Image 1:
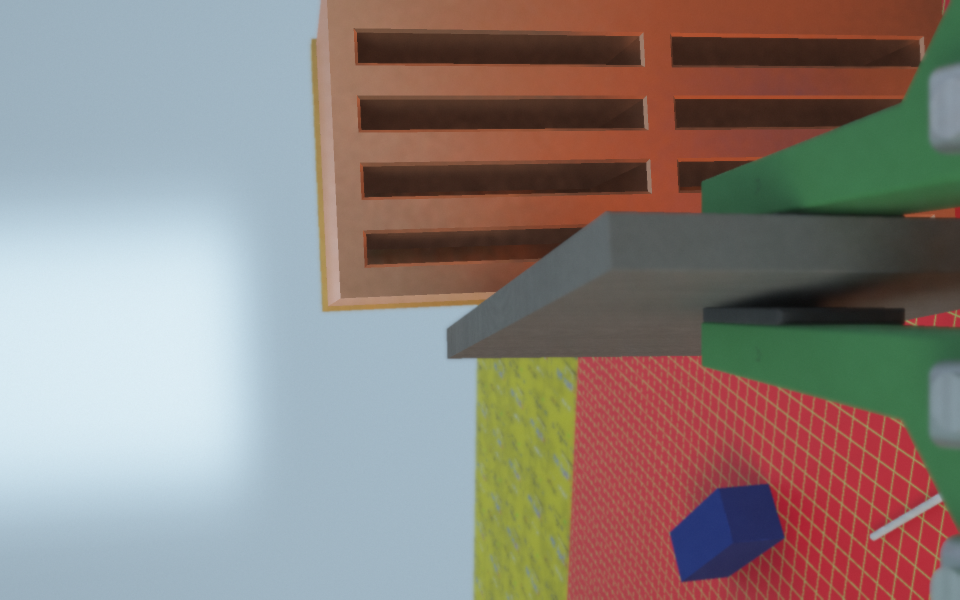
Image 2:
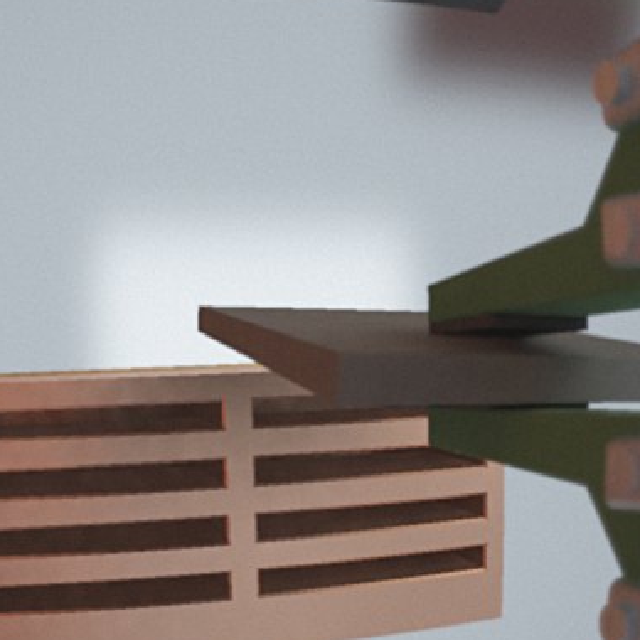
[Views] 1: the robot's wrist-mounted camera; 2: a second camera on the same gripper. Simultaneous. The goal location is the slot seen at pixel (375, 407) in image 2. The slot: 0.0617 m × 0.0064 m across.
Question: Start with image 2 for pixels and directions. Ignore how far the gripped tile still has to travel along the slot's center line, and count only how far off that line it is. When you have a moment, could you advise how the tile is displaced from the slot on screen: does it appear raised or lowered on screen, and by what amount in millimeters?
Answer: Raised, 20.5 mm
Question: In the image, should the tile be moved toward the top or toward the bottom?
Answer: Bottom
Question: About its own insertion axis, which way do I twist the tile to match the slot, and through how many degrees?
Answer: Counterclockwise, through 2 degrees.
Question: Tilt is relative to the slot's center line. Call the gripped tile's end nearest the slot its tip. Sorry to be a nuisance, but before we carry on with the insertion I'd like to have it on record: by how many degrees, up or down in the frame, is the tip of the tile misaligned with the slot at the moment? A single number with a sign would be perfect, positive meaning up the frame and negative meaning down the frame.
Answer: +6°
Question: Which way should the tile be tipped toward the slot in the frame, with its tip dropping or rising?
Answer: dropping
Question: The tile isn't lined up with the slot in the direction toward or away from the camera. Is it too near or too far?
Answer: Too near
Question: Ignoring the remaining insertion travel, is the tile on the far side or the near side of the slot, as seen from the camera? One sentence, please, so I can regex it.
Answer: It is on the near side.
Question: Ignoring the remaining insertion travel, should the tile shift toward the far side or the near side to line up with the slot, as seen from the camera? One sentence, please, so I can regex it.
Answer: It should shift toward the far side.
